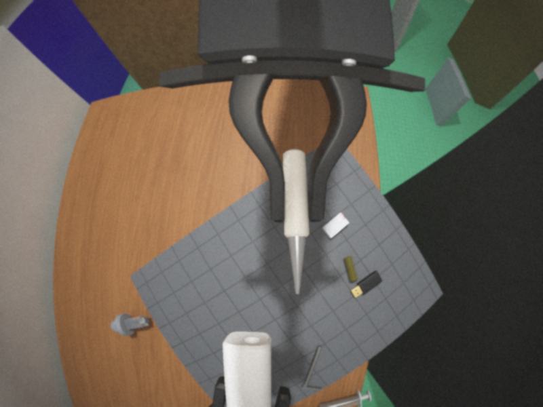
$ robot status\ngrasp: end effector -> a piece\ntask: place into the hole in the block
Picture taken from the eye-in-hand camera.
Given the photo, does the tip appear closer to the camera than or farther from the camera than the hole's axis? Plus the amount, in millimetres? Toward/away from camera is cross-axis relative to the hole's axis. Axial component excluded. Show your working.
Tip at [297, 293], hole at [251, 340]
Gap along the axis ≈ 24.1 mm
Pushed straight in, it lands at [297, 346]
Its miss has a component of 6.3 px closer to the camera
Scale that way ≈ 0.75 px/mm
Offset = 6.3 / 0.75 = 8.4 mm
Answer: closer, 8.4 mm
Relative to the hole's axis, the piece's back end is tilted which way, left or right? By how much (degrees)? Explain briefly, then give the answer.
Tip at [297, 293]
50 mm back along its center line: [295, 180]
If it were straight, that would be at [295, 180]
The difference has a component of 0.0 px left
At about 2.19 px/mm, that's 0.0 / 2.19 = 0.0 mm
Its back end leans asin(0.0 / 50) = 0° that way
Answer: 0°
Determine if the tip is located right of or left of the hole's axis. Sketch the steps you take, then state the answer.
Tip at [297, 293], hole at [251, 340]
Gap along the axis ≈ 24.1 mm
Pushed straight in, it lands at [297, 346]
Its miss has a component of 45.3 px right
Scale that way ≈ 2.25 px/mm
Offset = 45.3 / 2.25 = 20.1 mm
Answer: right
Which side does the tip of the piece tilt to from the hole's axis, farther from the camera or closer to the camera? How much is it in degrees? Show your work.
Tip at [297, 293]
50 mm back along its center line: [295, 180]
If it were straight, that would be at [295, 180]
The difference has a component of 0.0 px farther from the camera
At about 0.8 px/mm, that's 0.0 / 0.8 = 0.0 mm
Its back end leans asin(0.0 / 50) = 0° that way
Answer: 0°
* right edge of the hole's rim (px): [260, 340]
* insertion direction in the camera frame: [0.00, 0.97, -0.25]
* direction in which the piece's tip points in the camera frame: [0.00, 0.97, -0.25]
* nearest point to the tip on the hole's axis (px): [251, 291]
